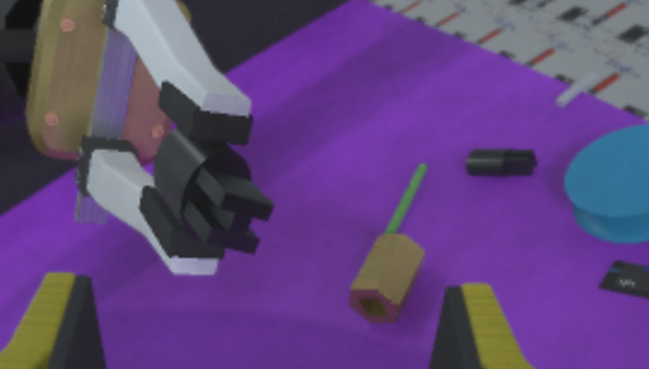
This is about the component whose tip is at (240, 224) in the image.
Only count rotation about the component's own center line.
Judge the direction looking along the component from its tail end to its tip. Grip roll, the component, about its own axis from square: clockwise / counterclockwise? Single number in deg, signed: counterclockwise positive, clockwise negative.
10

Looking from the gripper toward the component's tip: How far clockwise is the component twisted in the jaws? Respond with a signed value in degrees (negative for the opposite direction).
-10
